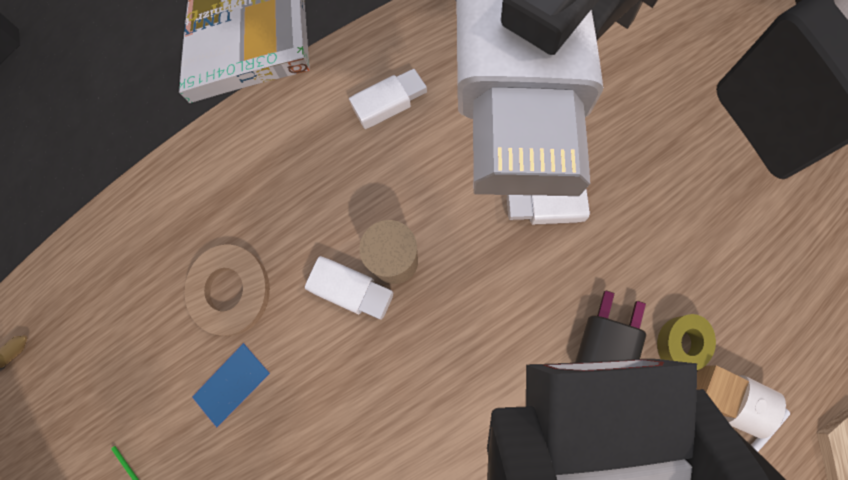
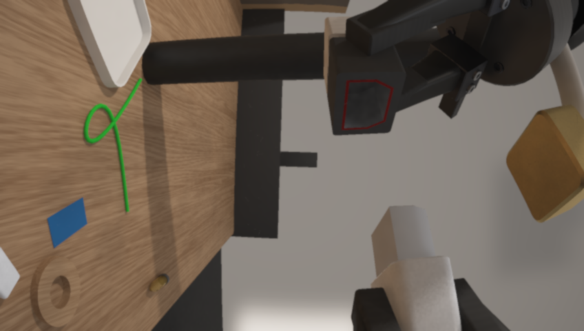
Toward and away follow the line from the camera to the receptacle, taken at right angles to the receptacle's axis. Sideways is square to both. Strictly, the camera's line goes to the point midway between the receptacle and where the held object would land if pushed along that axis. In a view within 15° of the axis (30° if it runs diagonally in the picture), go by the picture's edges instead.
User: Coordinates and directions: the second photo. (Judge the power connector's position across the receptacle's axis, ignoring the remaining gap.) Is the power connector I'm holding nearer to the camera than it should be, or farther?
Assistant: It's farther than it should be.

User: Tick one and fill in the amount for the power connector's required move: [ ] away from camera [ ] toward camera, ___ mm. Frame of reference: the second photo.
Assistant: Toward camera, 15 mm

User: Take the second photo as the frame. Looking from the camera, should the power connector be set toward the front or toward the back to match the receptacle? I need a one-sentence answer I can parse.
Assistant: It should be set toward the front.

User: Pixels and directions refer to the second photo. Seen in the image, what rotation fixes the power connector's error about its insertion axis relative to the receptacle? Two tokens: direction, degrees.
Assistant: anticlockwise 5

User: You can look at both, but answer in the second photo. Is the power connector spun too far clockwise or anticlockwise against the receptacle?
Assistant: clockwise

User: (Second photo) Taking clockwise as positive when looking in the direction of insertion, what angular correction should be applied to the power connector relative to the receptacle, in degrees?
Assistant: -5°

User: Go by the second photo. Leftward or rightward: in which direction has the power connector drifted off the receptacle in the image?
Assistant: Rightward

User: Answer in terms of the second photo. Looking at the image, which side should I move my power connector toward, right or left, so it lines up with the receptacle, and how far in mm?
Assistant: Left, 2 mm

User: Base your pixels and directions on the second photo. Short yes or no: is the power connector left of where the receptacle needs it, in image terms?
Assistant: No
